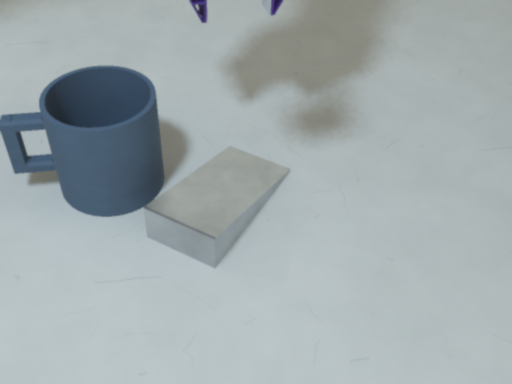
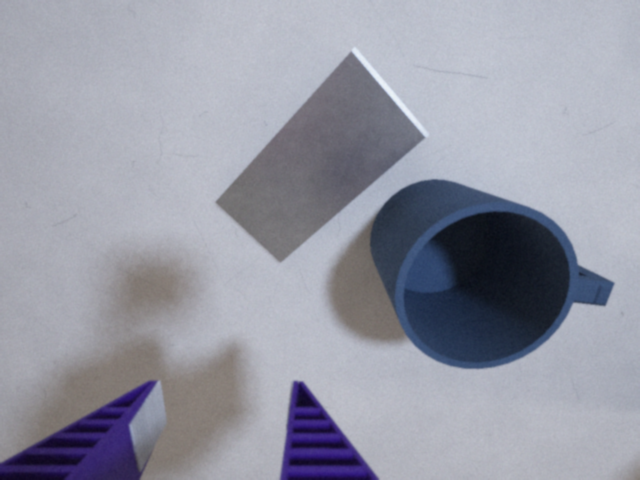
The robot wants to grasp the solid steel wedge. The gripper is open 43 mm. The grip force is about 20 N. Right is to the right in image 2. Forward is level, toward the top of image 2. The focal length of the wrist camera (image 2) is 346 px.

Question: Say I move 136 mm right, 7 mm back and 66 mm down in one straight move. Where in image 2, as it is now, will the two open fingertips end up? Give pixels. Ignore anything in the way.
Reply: (479, 320) and (561, 320)

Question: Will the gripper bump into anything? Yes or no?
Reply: Yes

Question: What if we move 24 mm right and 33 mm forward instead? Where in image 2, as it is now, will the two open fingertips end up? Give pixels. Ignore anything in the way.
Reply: (226, 312) and (365, 313)

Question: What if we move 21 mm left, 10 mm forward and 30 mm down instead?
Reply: (141, 327) and (246, 328)
